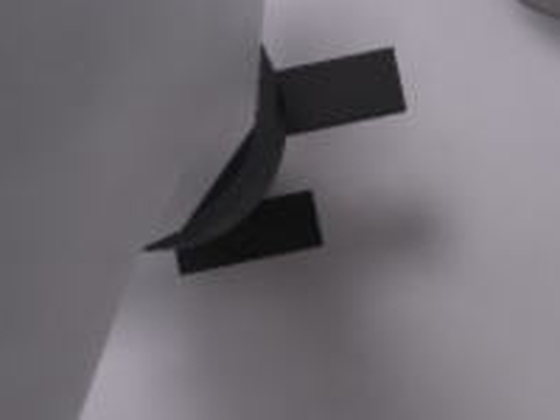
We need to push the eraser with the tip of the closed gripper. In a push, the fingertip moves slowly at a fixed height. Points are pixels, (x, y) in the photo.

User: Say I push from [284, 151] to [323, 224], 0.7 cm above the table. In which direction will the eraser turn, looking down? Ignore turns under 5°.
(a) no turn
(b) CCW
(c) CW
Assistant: c
